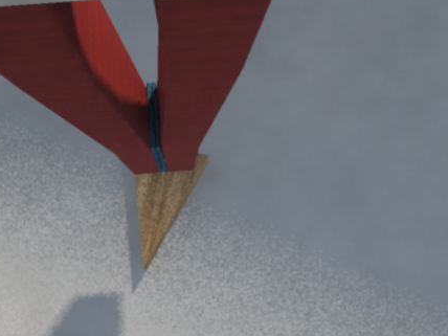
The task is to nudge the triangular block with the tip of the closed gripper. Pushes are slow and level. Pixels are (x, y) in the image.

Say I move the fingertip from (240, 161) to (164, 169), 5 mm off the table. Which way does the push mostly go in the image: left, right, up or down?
left

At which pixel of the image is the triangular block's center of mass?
(162, 190)

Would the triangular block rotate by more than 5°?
Yes.
